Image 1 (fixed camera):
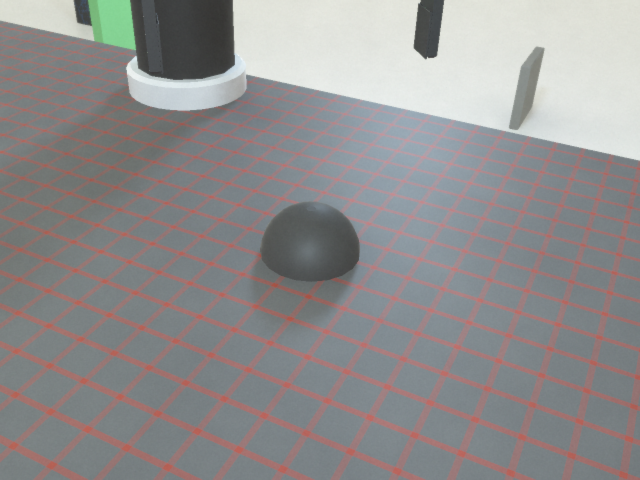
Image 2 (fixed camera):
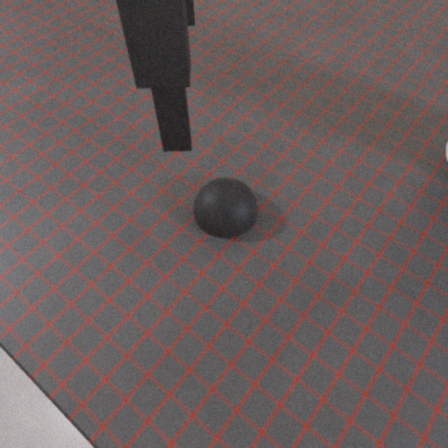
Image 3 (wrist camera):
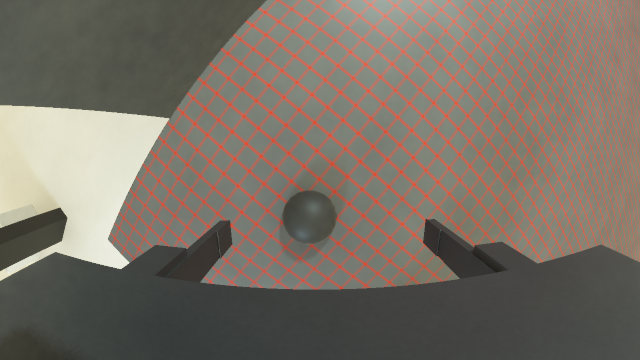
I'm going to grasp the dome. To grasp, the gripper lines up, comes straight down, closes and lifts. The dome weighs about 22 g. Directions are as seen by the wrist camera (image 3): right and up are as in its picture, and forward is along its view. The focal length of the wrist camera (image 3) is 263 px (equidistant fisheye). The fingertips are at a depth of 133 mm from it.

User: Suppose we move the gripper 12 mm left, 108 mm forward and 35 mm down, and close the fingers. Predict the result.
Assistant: It slips out as the fingers close.
